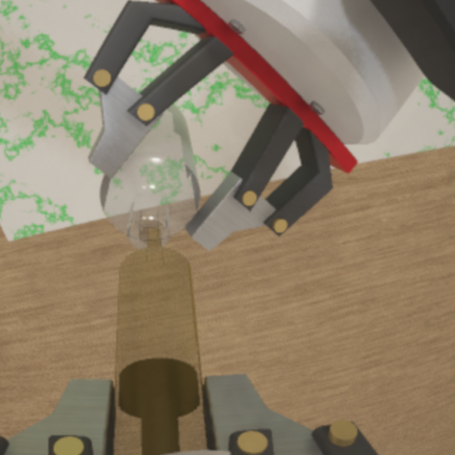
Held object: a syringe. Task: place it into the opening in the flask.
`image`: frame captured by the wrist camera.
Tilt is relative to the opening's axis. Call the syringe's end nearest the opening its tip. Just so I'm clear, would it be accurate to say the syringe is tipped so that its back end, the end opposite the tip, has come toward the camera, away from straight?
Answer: No

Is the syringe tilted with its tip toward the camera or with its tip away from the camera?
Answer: It's tilted 9° with its tip toward the camera.

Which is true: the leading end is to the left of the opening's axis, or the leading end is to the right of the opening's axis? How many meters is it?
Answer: Right, 0.0015 m

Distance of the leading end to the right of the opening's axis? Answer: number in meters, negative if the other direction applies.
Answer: +0.0015

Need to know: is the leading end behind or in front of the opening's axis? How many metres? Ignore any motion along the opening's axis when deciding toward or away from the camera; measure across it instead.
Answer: In front, 0.0021 m
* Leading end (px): [154, 231]
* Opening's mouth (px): [148, 235]
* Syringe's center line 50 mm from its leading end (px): [159, 405]
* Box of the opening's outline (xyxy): [138, 227, 158, 243]
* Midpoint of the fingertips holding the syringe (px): [159, 396]
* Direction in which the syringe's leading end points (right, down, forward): [-0.03, -0.69, 0.72]
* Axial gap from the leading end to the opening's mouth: 0.0013 m
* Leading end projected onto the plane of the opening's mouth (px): [154, 229]
